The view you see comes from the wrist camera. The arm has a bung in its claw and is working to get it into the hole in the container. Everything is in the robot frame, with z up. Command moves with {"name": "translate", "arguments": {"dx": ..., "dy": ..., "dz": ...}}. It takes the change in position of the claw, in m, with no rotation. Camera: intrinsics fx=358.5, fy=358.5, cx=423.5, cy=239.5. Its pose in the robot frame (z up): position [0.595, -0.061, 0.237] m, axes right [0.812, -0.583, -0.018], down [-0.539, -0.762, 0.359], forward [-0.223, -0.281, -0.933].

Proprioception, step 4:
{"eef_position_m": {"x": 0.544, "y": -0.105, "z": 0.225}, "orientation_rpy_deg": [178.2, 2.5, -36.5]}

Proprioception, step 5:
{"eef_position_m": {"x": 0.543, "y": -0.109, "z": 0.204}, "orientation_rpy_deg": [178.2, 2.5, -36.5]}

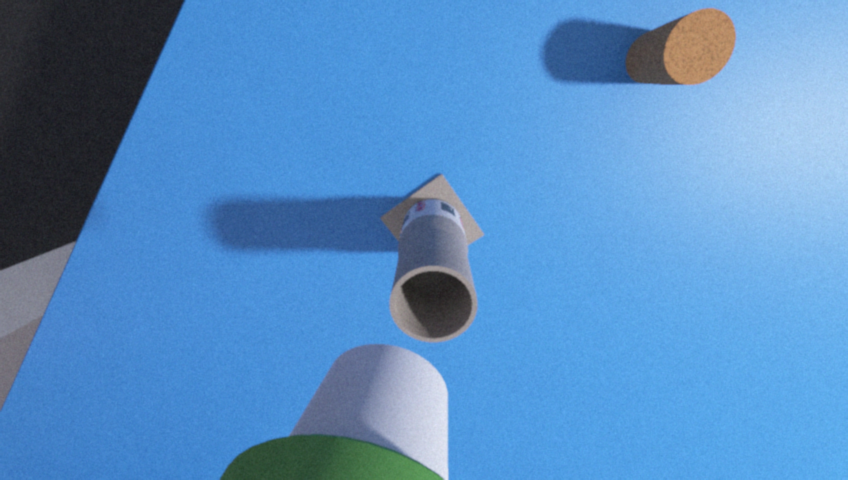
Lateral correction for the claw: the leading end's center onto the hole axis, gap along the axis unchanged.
{"name": "translate", "arguments": {"dx": 0.001, "dy": -0.019, "dz": 0.000}}
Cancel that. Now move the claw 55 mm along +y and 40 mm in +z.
{"name": "translate", "arguments": {"dx": 0.000, "dy": 0.055, "dz": 0.040}}
